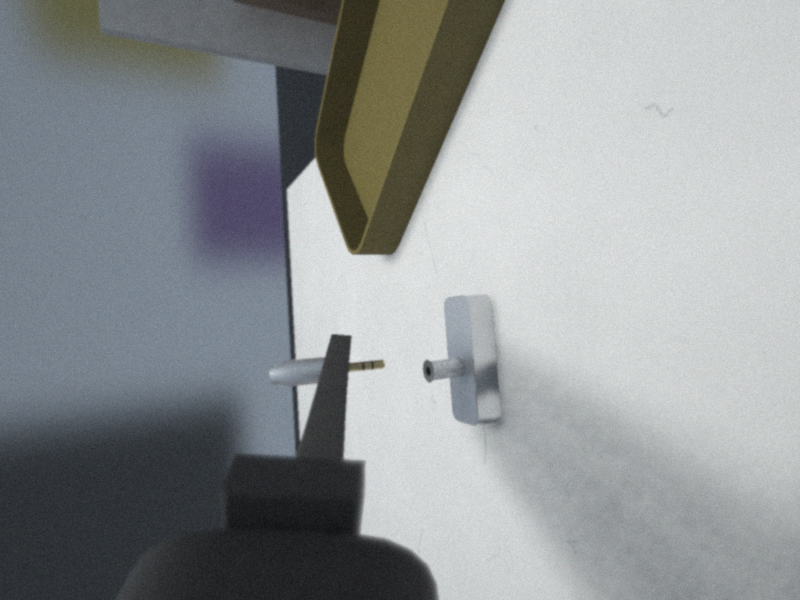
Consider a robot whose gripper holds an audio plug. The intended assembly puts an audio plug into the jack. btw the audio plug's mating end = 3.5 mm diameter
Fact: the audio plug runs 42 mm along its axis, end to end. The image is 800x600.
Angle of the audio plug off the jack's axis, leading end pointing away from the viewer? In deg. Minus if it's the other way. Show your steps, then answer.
If it were straight, the audio plug would be seen about 66° from end-on
It's seen about 85° from end-on
Its back end leans 85 - 66 = 19° away from the viewer, so its leading end points toward the viewer
Answer: -19

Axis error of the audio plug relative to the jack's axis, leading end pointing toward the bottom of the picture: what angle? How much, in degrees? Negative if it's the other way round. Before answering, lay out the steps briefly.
Leading end at (384, 363)
30 mm back along its center line: (305, 371)
If it were straight, that would be at (307, 373)
The difference has a component of 2.2 px toward the top of the picture
At about 2.77 px/mm, that's 2.2 / 2.77 = 0.8 mm
Its back end leans asin(0.8 / 30) = 2° that way, so its leading end points toward the bottom of the picture
Answer: +2

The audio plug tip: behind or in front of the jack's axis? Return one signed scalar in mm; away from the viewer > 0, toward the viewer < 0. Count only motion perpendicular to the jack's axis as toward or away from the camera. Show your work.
Leading end at (384, 363), jack at (428, 371)
Gap along the axis ≈ 17.9 mm
Pushed straight in, it lands at (425, 358)
Its miss has a component of 1.8 px away from the viewer
Scale that way ≈ 1.22 px/mm
Offset = 1.8 / 1.22 = 1.5 mm
Answer: +1.5
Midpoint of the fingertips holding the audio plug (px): (339, 362)
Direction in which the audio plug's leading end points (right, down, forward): [0.99, -0.08, 0.14]
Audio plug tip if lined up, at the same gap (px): (387, 376)
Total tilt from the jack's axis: 19 deg
